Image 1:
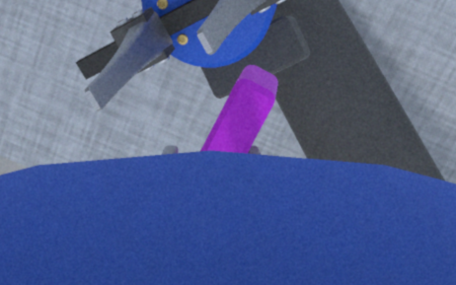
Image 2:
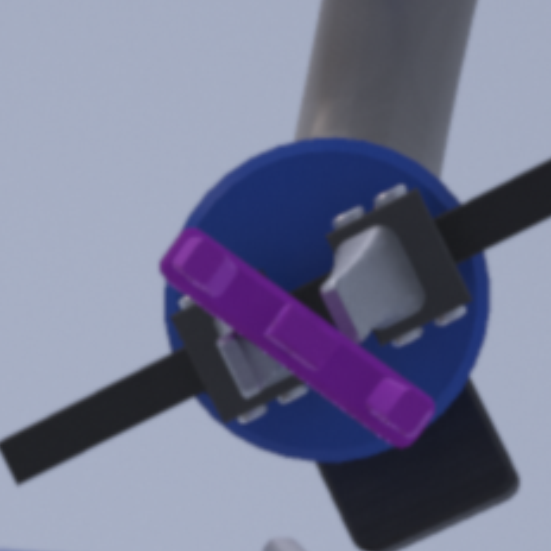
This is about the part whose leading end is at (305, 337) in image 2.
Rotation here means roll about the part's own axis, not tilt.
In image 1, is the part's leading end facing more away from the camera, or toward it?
Away
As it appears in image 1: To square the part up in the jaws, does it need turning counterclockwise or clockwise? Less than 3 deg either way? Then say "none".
Counterclockwise
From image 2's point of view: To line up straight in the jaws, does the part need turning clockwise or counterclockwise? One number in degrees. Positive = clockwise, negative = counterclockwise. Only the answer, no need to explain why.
27
